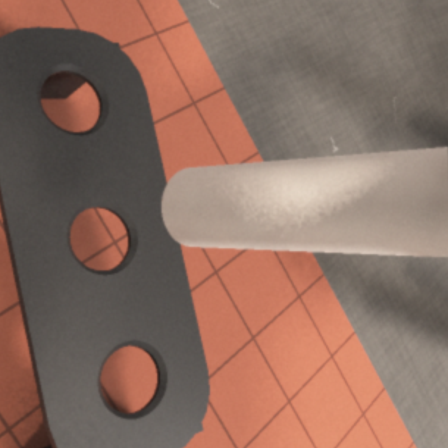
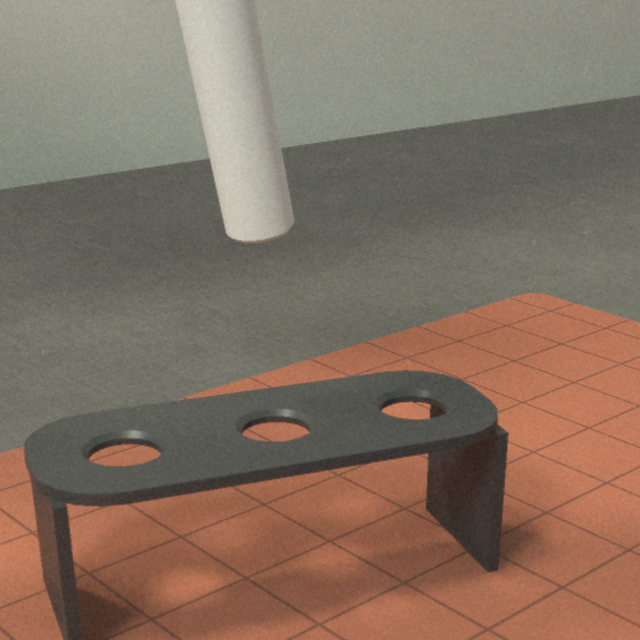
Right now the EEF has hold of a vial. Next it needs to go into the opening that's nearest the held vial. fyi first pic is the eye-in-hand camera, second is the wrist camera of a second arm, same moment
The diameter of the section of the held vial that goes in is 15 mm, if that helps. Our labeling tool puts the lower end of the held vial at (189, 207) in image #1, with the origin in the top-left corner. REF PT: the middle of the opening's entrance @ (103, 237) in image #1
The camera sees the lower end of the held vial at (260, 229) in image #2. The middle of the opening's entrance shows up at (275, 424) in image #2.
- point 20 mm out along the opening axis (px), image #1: (142, 222)
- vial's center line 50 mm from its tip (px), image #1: (422, 202)
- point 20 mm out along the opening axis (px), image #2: (274, 343)
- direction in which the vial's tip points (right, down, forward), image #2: [0.12, 0.79, 0.60]
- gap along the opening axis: 4.51 cm
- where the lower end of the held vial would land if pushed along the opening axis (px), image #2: (265, 419)
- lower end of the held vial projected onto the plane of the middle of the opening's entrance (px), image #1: (90, 244)

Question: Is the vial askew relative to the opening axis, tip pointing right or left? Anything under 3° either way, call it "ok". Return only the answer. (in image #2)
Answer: right

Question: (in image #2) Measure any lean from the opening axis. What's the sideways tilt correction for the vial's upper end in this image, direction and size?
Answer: Right, 9°

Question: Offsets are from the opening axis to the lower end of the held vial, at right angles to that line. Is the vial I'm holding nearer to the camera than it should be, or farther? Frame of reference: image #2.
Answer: It's farther than it should be.

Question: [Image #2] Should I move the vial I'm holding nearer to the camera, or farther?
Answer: I should move it nearer.

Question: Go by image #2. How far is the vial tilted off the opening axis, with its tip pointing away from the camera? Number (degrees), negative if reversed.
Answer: 10

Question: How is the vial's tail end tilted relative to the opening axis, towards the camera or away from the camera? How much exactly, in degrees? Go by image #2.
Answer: towards, 10°

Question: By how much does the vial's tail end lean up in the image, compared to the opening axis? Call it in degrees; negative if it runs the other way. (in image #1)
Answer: -13

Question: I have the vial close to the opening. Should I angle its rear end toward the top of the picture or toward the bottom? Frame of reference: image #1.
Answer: Top
